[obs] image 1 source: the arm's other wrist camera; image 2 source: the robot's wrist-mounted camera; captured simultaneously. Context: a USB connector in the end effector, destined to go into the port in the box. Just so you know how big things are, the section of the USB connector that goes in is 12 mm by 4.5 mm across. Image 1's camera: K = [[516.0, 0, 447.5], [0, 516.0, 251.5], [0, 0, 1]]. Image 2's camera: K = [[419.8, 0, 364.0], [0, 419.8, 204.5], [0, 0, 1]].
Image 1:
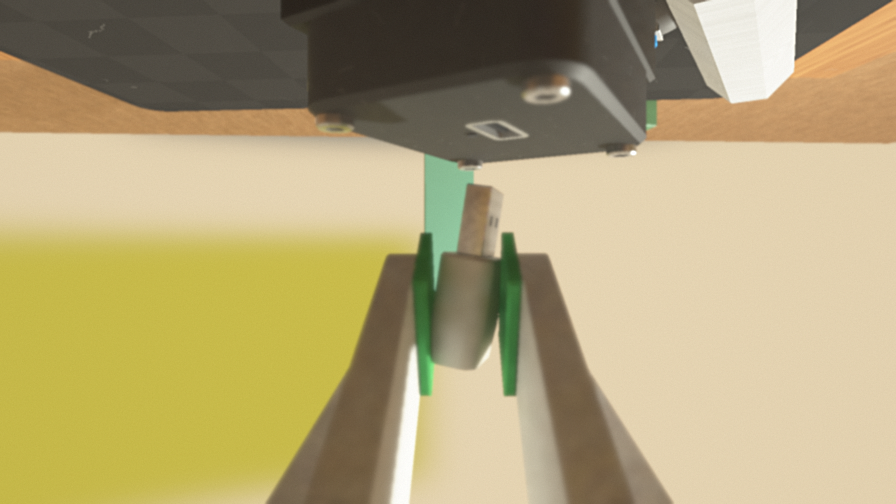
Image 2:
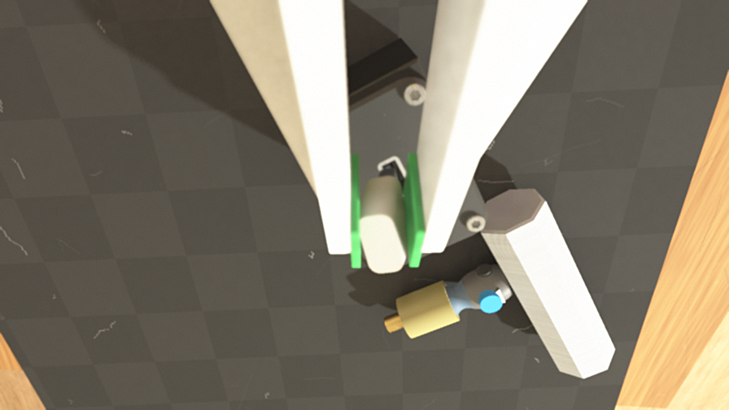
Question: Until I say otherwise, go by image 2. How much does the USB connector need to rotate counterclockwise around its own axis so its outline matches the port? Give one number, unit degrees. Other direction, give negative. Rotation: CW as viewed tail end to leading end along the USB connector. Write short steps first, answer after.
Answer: Across its leading end, its midline runs from (384, 187) to (399, 185)
Matched to the port, that would run from (385, 189) to (398, 183)
So it's rolled about 14° clockwise
Answer: 14
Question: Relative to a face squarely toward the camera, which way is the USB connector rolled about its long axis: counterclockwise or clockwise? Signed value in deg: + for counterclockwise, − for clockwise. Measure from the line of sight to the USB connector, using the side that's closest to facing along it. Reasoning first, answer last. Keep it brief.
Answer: Across its leading end, its midline runs from (384, 187) to (399, 185)
Square to the camera, that would run from (384, 185) to (399, 187)
So it's rolled about 22° counterclockwise
Answer: 22
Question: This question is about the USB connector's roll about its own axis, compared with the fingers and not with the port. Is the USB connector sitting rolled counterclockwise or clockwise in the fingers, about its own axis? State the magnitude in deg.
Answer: Counterclockwise, 14°
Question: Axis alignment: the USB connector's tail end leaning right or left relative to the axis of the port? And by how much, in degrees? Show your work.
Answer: Leading end at (392, 186)
30 mm back along its center line: (381, 243)
If it were straight, that would be at (401, 240)
The difference has a component of 20.2 px left
At about 4.3 px/mm, that's 20.2 / 4.3 = 4.7 mm
Its tail end leans asin(4.7 / 30) = 9° that way, so its leading end points right
Answer: Left, 9°
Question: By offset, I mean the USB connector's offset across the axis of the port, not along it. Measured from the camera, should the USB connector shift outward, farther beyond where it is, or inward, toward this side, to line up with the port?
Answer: Outward
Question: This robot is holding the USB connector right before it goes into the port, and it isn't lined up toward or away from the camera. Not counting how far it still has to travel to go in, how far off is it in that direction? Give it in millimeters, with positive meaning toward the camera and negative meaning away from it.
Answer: +2.6 mm
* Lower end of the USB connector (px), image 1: (486, 188)
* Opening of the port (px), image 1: (498, 130)
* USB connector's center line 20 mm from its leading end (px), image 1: (469, 299)
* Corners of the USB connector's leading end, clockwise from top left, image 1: (466, 182), (492, 185), (504, 193), (481, 190)
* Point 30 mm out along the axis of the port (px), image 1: (498, 295)
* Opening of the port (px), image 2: (396, 178)
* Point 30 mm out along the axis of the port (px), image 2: (405, 225)
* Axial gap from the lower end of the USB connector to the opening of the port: 10.8 mm
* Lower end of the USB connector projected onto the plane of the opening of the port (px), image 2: (389, 172)
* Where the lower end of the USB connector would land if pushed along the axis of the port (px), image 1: (486, 128)
